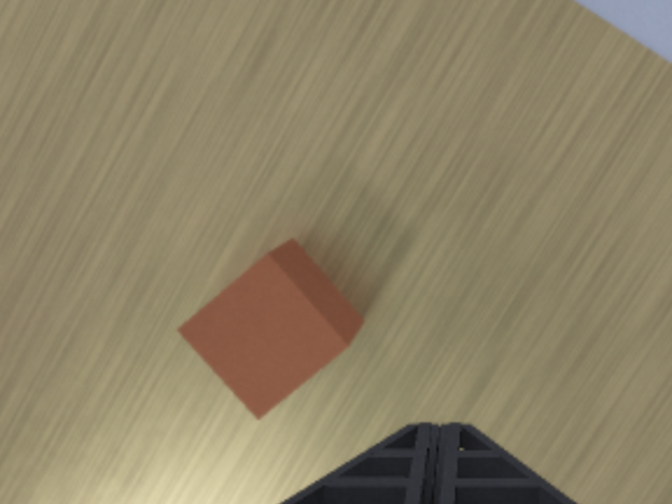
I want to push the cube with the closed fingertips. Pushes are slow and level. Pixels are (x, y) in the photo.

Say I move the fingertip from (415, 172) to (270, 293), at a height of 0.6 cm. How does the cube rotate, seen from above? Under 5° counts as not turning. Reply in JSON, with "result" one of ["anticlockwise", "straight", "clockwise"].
{"result": "anticlockwise"}
